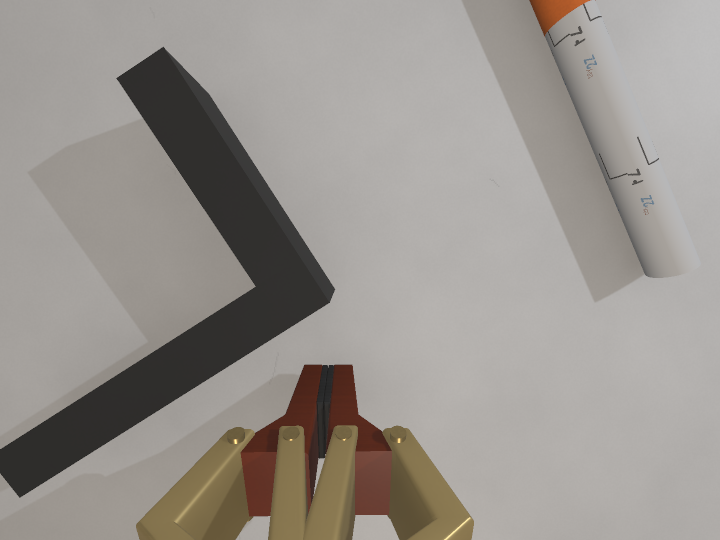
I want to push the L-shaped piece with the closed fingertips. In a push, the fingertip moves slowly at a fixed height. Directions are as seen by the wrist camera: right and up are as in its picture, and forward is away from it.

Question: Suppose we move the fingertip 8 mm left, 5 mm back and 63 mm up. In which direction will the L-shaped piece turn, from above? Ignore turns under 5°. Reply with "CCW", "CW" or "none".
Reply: CCW
